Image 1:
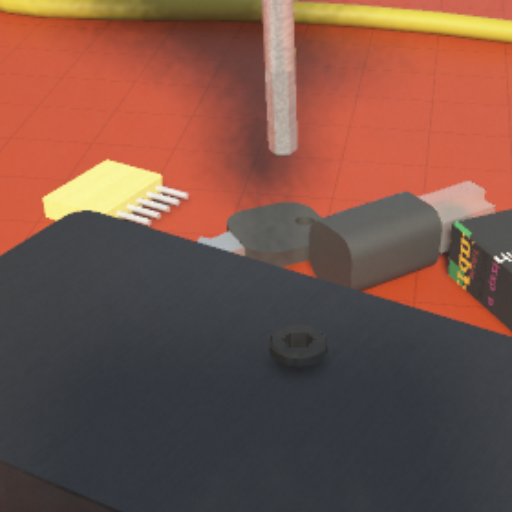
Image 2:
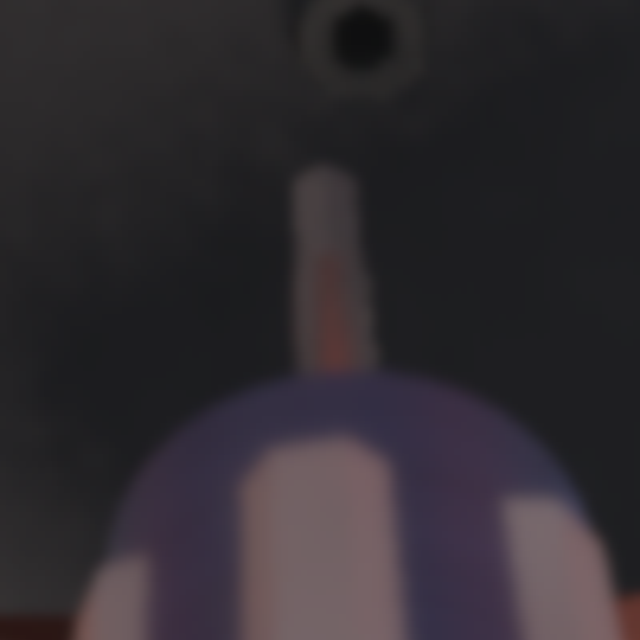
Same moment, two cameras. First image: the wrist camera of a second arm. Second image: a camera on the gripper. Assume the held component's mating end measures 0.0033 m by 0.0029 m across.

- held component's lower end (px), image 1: (283, 149)
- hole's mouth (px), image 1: (298, 339)
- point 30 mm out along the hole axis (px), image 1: (298, 115)
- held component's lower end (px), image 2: (324, 193)
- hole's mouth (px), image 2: (361, 38)
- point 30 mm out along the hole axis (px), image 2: (367, 222)
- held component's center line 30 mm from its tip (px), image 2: (344, 502)
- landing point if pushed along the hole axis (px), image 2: (325, 41)
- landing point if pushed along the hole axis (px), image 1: (284, 334)

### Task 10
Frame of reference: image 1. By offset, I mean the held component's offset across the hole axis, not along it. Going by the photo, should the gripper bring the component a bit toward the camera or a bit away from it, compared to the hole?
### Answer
A bit toward the camera, 1.0 mm.

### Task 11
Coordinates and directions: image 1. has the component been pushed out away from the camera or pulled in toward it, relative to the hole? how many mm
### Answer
pushed out away from the camera, 1.0 mm

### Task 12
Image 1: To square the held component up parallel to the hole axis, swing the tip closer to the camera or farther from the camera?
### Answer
closer

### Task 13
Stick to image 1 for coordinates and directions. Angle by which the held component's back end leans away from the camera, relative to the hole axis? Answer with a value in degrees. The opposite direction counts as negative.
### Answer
-5

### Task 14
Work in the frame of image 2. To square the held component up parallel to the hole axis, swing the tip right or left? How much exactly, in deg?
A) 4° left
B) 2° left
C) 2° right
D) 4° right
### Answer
C

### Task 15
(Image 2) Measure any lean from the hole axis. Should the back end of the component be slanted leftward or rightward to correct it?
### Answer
It should be slanted leftward.
